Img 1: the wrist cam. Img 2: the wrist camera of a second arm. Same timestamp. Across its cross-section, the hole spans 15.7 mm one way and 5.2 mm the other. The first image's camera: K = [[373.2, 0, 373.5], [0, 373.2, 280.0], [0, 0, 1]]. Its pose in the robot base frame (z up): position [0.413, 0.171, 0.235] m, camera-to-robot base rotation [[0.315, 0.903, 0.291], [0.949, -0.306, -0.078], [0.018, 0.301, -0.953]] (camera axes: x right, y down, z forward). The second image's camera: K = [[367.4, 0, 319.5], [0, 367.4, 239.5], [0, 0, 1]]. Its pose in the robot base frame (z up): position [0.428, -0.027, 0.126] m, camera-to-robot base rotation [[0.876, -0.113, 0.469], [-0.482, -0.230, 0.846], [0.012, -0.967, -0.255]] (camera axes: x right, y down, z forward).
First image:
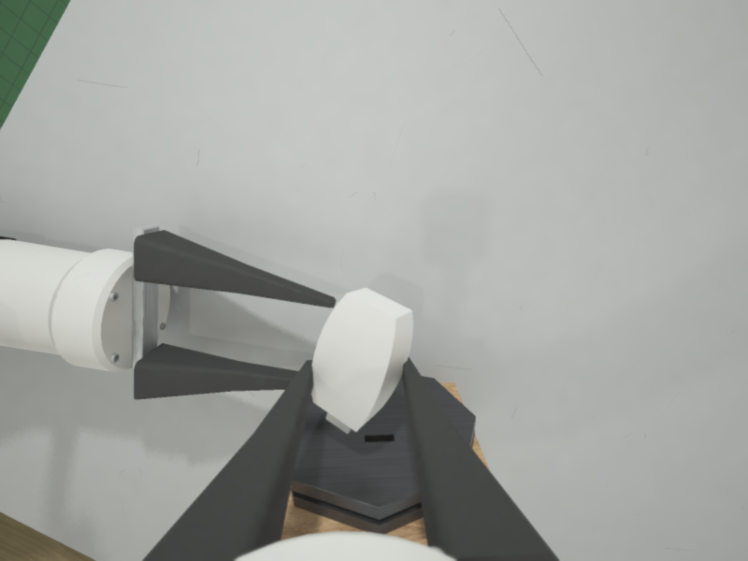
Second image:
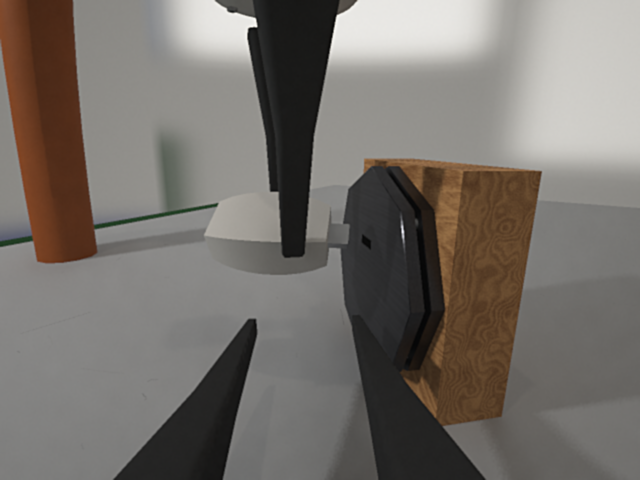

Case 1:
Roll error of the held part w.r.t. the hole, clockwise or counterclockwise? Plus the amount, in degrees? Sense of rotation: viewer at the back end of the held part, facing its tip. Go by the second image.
31° clockwise

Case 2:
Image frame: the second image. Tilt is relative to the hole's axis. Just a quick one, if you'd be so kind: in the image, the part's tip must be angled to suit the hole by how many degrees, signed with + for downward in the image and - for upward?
-5°

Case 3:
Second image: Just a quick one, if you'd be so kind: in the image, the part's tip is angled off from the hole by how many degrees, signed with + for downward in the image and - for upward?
+5°

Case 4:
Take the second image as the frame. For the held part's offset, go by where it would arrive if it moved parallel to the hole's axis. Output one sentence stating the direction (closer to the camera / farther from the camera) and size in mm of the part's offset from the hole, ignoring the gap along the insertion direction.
The part is 21.5 mm closer to the camera.

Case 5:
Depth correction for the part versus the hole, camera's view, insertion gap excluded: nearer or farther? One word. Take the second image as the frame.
farther

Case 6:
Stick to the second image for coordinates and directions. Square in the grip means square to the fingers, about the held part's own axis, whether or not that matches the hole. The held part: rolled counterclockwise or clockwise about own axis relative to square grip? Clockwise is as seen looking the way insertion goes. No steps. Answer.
Clockwise

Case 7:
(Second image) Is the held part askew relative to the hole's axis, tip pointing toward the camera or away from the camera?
Toward

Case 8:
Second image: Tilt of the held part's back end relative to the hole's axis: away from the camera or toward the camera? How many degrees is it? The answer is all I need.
18° away

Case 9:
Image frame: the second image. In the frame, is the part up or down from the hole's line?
It's up from the line in the frame.

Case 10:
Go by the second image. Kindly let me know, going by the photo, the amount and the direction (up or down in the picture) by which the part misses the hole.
Up, 3.2 mm
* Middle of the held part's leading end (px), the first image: (338, 425)
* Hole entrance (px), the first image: (379, 438)
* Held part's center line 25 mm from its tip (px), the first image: (352, 382)
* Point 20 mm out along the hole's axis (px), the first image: (378, 405)
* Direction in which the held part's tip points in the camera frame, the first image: [-0.30, 0.91, 0.29]
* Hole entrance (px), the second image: (366, 241)
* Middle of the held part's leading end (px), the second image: (348, 236)
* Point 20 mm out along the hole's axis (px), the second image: (331, 243)
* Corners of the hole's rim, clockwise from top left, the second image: (361, 233), (371, 240), (370, 250), (361, 242)
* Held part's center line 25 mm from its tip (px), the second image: (298, 233)
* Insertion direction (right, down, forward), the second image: [0.98, -0.04, 0.21]
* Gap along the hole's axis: 16.3 mm
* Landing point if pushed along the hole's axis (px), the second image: (380, 234)
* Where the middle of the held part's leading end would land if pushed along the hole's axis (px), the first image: (340, 452)
